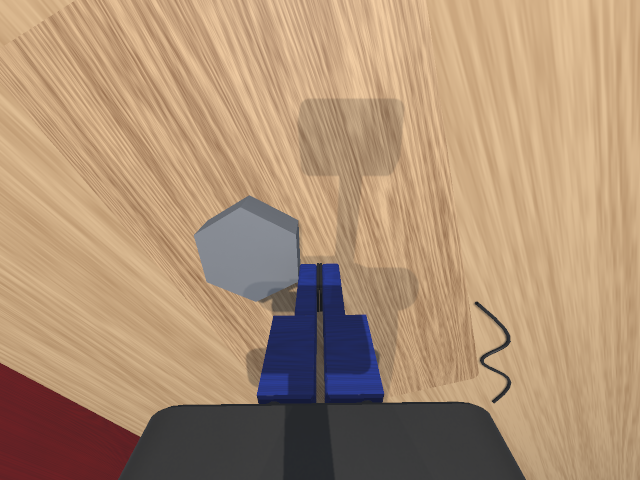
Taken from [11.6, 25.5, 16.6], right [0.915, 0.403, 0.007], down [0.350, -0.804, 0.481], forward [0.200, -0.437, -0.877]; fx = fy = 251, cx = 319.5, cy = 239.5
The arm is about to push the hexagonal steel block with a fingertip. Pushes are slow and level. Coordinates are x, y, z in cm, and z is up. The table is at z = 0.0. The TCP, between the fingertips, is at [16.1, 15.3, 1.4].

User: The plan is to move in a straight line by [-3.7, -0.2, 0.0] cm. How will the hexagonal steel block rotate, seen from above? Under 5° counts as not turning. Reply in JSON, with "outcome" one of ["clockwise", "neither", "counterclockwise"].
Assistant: {"outcome": "neither"}
